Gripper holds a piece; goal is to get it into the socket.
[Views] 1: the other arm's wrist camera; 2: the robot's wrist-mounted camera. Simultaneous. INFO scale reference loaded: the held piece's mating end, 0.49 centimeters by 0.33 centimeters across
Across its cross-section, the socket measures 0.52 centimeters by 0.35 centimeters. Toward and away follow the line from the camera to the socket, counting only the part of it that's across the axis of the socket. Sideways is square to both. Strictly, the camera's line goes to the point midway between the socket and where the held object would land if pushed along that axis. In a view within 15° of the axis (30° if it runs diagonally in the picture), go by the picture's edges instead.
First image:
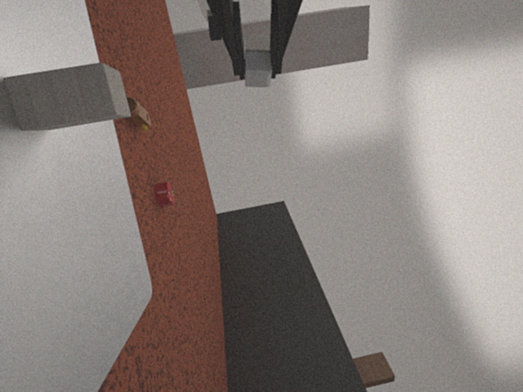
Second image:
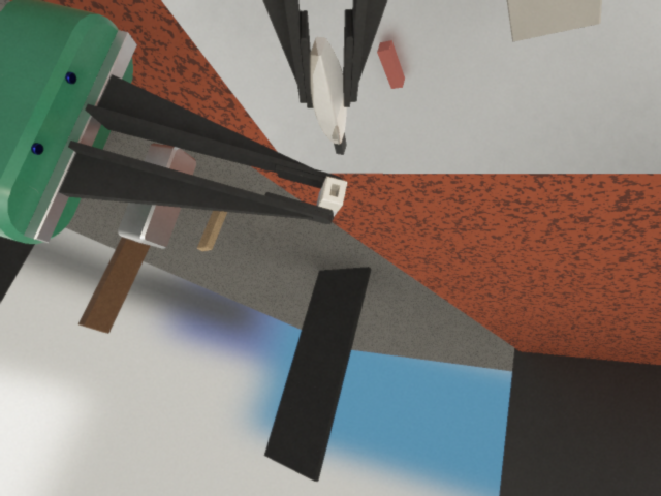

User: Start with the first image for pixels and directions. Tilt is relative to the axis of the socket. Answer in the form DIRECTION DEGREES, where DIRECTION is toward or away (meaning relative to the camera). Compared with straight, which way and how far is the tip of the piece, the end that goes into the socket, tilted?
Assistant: away 20.3

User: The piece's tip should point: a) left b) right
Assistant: a

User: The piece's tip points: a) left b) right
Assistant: b

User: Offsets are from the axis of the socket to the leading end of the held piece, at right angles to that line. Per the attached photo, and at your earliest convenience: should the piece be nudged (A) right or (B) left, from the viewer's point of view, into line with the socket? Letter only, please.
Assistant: A

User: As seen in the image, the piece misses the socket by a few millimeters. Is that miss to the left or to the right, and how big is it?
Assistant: To the left, 17.2 mm

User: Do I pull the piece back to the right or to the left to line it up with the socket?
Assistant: right

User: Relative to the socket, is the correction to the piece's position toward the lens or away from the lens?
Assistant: Away from the lens

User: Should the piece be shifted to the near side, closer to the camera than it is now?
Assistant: No
